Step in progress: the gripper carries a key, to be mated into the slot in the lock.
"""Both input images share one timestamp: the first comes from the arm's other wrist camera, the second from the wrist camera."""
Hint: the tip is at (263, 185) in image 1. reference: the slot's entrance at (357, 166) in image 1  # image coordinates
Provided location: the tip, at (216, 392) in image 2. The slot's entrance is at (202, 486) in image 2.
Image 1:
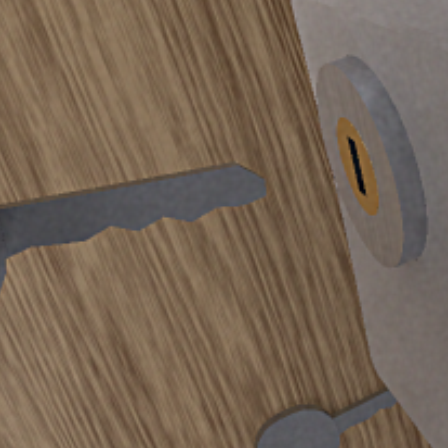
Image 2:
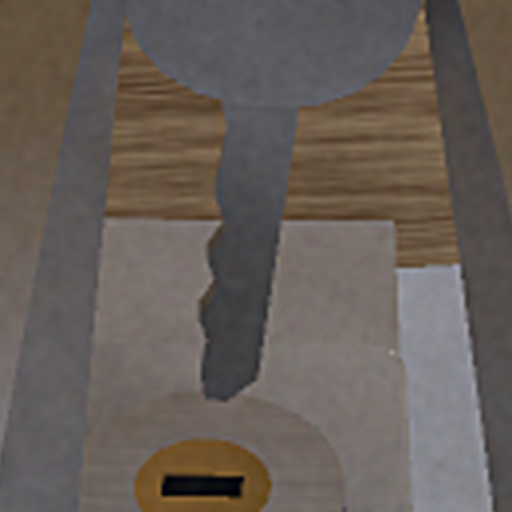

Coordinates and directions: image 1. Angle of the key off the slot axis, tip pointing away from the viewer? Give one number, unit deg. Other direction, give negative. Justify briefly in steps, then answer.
If it were straight, the key would be seen about 80° from end-on
It's seen about 78° from end-on
Its back end leans 80 - 78 = 2° toward the viewer, so its tip points away from the viewer
=> +2
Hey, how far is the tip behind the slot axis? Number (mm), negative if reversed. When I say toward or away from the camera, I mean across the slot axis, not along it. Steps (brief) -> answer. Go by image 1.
Image 1: tip at (263, 185), slot at (357, 166)
Image 2: tip at (216, 392), slot at (202, 486)
Let g be the gap along the axis, d the offset away from image 1's camera, and s the offset downward in image 1
s ≈ -1.6 mm
In image 1 it looks 11.4 mm out along the axis: 0.96 g + 0.27 d = 11.4
In image 2 it looks 8.3 mm out along the axis: 0.7 g + 0.69 d - 0.2 s = 8.3
Solving: g = 12.1 mm, d = -0.7 mm
=> -0.7
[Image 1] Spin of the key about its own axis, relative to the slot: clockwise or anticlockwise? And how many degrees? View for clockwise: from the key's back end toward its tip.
Anticlockwise, 2°
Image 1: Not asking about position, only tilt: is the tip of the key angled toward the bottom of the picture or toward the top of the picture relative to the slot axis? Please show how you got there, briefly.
Tip at (263, 185)
30 mm back along its center line: (17, 231)
If it were straight, that would be at (25, 262)
The difference has a component of 32.5 px toward the top of the picture
At about 8.38 px/mm, that's 32.5 / 8.38 = 3.9 mm
Its back end leans asin(3.9 / 30) = 7° that way, so its tip points toward the bottom of the picture
=> Down
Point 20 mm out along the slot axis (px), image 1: (205, 219)
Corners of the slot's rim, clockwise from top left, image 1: (347, 135), (355, 141), (367, 197), (359, 190)
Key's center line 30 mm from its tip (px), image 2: (254, 112)
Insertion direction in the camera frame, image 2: [-0.01, 0.90, 0.44]
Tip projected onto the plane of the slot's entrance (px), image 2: (221, 486)
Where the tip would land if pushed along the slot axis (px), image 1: (354, 153)
